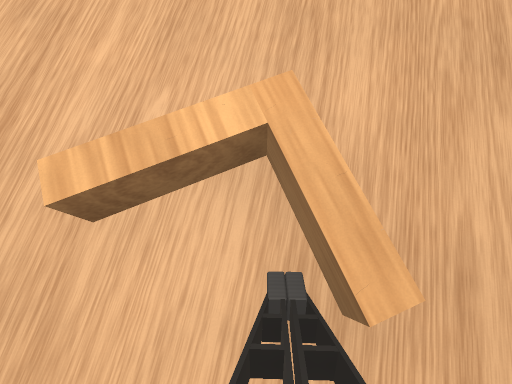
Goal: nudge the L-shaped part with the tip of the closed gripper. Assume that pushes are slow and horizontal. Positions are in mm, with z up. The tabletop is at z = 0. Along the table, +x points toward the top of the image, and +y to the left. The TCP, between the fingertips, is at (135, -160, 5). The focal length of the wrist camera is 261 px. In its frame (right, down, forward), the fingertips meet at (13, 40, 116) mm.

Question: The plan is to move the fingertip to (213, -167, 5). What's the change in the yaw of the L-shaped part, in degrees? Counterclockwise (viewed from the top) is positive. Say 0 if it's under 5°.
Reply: 32

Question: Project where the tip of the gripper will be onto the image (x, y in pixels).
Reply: (291, 129)

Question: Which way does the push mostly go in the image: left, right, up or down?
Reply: up
